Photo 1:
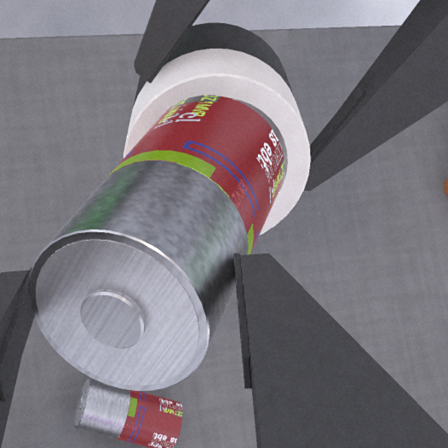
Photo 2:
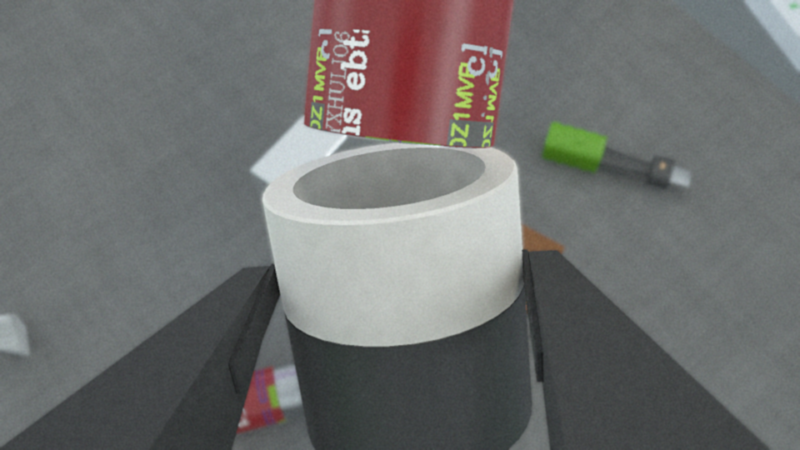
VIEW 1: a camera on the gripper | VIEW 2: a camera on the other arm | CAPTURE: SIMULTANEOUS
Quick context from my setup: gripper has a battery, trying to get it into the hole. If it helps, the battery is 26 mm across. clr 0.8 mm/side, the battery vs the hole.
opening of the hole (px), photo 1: (216, 165)
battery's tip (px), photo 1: (215, 161)
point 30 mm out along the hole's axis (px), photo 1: (220, 240)
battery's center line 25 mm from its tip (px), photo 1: (173, 226)
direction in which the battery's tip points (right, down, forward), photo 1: [0.35, -0.49, 0.80]
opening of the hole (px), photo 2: (388, 175)
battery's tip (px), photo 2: (398, 136)
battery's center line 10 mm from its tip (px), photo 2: (406, 62)
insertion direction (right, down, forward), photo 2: [0.12, 0.93, 0.36]
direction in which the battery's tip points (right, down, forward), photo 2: [-0.11, 0.98, 0.18]
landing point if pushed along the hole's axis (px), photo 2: (403, 179)
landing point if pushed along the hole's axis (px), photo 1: (214, 148)
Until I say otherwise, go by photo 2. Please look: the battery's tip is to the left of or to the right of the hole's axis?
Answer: right
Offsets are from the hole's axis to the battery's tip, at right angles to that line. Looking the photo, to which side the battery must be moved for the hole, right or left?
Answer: Left
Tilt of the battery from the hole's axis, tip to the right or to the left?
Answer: left
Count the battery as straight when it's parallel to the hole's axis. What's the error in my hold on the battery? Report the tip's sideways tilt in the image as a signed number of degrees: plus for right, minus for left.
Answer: -13.5°
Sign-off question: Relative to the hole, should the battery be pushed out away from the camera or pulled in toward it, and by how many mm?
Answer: Out away from the camera, 2.8 mm
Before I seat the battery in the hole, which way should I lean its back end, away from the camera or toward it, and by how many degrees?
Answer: Toward the camera, by 10.1 degrees.
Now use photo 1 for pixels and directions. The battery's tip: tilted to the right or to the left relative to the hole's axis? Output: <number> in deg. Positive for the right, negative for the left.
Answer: +16.8
